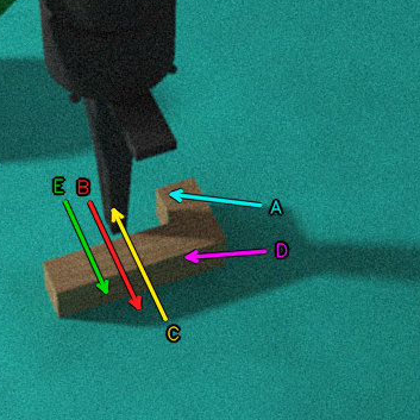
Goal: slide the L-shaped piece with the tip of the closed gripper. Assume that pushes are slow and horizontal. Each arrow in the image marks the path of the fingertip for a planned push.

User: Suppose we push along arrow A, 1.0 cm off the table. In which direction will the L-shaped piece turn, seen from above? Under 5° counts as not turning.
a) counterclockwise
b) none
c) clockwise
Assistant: a
